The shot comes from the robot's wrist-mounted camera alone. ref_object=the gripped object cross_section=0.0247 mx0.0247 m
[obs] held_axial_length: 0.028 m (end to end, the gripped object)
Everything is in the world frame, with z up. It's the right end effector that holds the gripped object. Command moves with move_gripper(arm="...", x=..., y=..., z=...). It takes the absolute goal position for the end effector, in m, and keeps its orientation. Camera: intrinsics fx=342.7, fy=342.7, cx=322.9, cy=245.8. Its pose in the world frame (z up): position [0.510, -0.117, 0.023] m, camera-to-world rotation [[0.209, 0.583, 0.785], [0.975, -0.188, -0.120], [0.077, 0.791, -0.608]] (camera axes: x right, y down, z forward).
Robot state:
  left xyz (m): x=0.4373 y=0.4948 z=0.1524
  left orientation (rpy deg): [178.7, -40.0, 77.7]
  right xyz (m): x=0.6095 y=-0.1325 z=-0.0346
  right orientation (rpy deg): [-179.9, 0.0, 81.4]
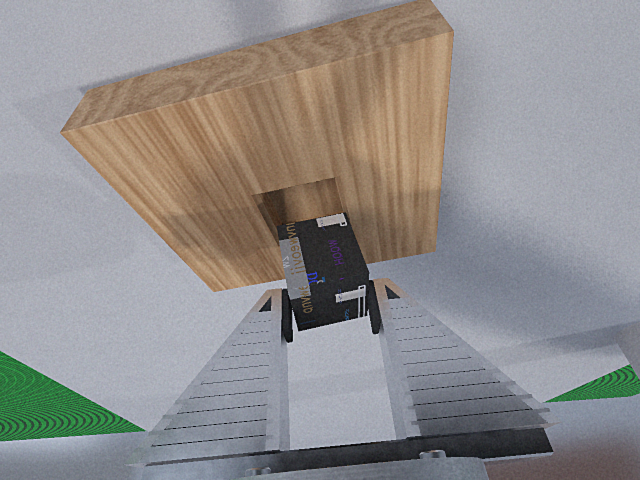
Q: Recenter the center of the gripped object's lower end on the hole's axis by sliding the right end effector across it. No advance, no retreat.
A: move_gripper(arm="right", x=0.6063, y=-0.1344, z=-0.0346)
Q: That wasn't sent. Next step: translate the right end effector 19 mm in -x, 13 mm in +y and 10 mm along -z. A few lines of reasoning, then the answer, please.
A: Now at x=0.6095 y=-0.1325 z=-0.0346
Move by x=-0.0190 y=0.0130 z=-0.0100
x: 0.6095 - 0.0190 = 0.5905
y: -0.1325 + 0.0130 = -0.1195
z: -0.0346 - 0.0100 = -0.0446
So: move_gripper(arm="right", x=0.5905, y=-0.1195, z=-0.0446)
